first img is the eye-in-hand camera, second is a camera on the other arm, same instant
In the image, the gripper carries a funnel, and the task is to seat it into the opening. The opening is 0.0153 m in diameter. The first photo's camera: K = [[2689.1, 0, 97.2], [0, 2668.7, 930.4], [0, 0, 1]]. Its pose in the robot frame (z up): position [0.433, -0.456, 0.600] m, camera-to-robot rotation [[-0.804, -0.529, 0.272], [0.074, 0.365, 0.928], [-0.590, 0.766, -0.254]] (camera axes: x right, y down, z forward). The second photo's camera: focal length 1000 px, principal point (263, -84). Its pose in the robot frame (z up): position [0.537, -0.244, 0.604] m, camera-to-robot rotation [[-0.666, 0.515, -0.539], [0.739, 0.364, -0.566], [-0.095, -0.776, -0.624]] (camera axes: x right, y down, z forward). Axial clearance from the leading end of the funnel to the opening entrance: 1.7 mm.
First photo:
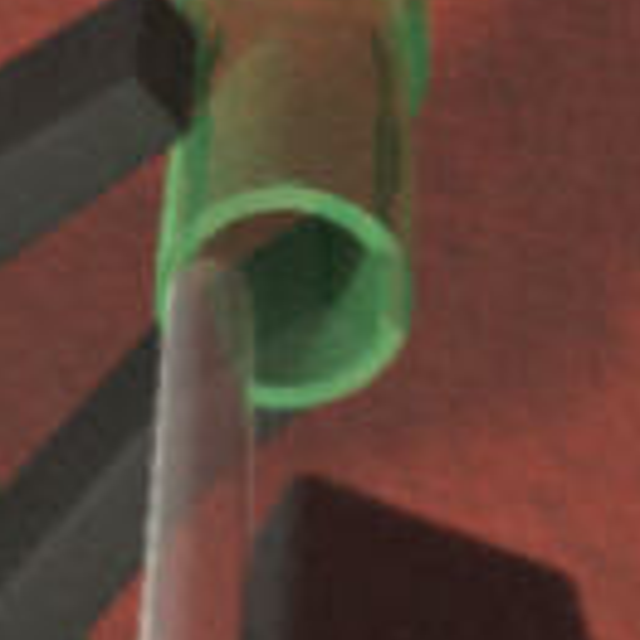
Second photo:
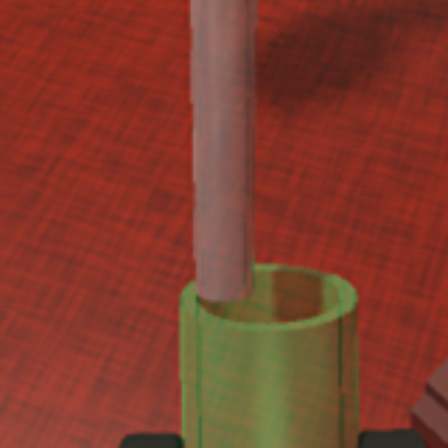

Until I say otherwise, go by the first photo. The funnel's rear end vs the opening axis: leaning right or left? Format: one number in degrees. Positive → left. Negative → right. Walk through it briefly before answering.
Tip at (209, 295)
30 mm back along its center line: (201, 548)
If it were straight, that would be at (186, 552)
The difference has a component of 14.7 px right
At about 15.47 px/mm, that's 14.7 / 15.47 = 1.0 mm
Its rear end leans asin(1.0 / 30) = 2° that way, so its tip points left
So: -2
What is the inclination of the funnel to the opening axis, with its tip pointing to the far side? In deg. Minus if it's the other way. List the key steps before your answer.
Tip at (209, 295)
30 mm back along its center line: (201, 548)
If it were straight, that would be at (186, 552)
The difference has a component of 4.8 px to the near side
At about 12.15 px/mm, that's 4.8 / 12.15 = 0.4 mm
Its rear end leans asin(0.4 / 30) = 1° that way, so its tip points to the far side
So: 1
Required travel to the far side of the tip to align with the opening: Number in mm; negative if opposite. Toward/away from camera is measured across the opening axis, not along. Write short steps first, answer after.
The first photo: tip at (209, 295), opening at (283, 301)
The second photo: tip at (224, 291), opening at (268, 295)
Let g be the gap along the axis, d the offset away from the first photo's camera, and s the offset to the right in the first photo
s ≈ -5.4 mm
In the first photo it looks -0.2 mm out along the axis: 0.55 g + 0.84 d + 0.02 s = -0.2
In the second photo it looks 0.4 mm out along the axis: 0.94 g - 0.23 d + 0.26 s = 0.4
Solving: g = 1.6 mm, d = -1.2 mm
So: 1.2
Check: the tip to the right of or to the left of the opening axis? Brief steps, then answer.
Tip at (209, 295), opening at (283, 301)
Gap along the axis ≈ 1.7 mm
Pushed straight in, it lands at (210, 282)
Its miss has a component of 74.3 px left
Scale that way ≈ 13.72 px/mm
Offset = 74.3 / 13.72 = 5.4 mm
So: Left
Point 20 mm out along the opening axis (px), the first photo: (274, 465)
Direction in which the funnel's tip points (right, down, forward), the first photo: [0.05, -0.72, 0.70]
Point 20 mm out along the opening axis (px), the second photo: (265, 106)
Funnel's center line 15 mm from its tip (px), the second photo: (224, 144)
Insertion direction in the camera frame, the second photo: [0.02, 1.00, 0.00]
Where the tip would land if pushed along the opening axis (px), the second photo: (225, 307)
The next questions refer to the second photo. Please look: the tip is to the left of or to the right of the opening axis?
Left
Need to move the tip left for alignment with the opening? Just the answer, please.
No
